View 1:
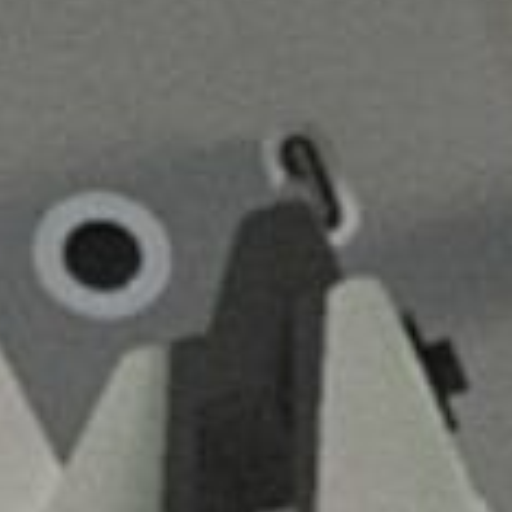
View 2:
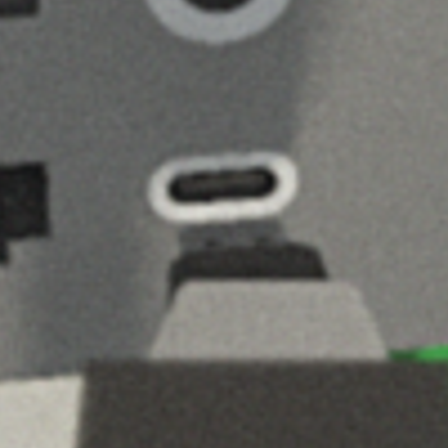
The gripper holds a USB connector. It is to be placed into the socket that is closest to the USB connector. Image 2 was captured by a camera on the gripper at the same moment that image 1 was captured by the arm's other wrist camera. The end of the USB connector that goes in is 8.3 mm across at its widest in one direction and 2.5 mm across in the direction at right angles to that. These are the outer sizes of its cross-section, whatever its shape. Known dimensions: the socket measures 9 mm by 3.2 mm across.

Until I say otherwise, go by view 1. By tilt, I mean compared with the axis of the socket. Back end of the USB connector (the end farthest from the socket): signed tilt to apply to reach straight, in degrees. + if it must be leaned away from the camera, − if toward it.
-2°
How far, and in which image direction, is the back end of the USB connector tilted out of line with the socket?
3° to the left
